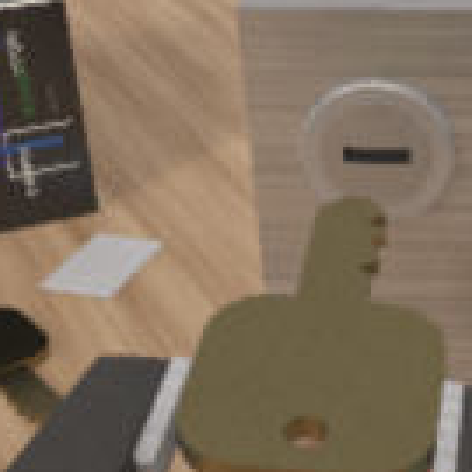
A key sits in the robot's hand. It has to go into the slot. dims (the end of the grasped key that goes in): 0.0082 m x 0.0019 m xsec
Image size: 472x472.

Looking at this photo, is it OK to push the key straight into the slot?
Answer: No. Swing the key's rear end 6.1° nearer to the camera, pivoting on its leading end. Turn it 5.4° anticlockwise, as seen from its rear end. Move the key 0.8 mm to the right and 1.1 mm further from the camera. Then guide it straight in.

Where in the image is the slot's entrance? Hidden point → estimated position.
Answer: [376, 155]

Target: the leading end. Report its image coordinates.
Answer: [357, 203]

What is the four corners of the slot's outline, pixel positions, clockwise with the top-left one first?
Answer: [342, 147], [410, 148], [411, 164], [343, 163]

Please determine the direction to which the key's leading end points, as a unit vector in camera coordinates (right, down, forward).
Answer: [0.03, -0.58, 0.82]

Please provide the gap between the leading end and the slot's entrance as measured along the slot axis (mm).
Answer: 14.8

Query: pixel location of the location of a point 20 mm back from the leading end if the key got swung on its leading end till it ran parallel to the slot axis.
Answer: [332, 296]

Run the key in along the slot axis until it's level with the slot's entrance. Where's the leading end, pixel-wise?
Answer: [372, 146]

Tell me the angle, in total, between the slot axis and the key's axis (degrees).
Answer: 6.3

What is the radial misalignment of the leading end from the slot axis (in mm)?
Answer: 1.3
